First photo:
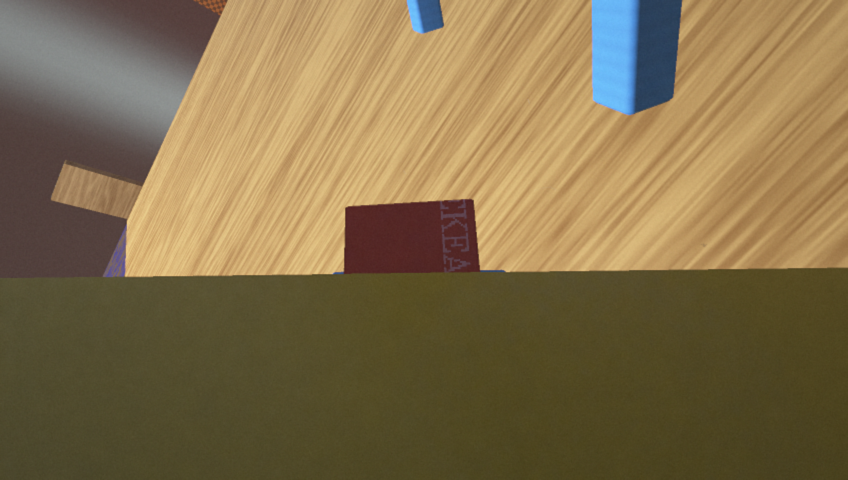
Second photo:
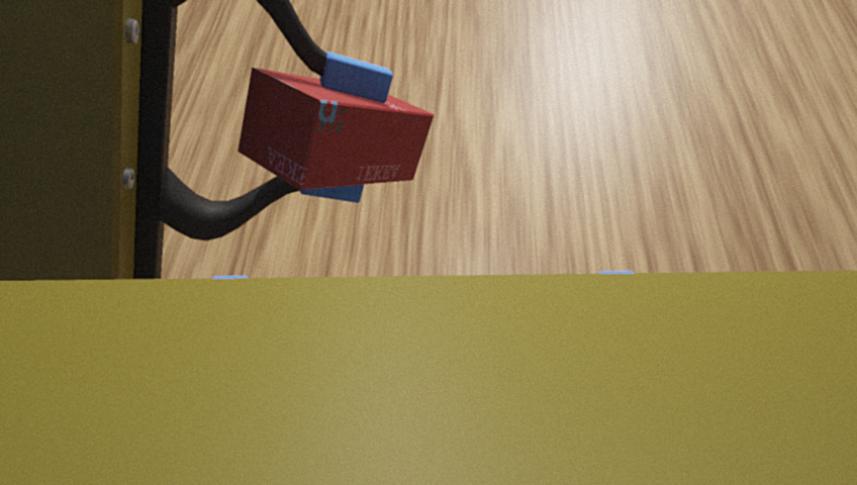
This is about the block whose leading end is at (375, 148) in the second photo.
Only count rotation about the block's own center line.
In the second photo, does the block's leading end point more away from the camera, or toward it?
toward

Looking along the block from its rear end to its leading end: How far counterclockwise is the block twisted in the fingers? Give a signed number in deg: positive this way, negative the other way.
3
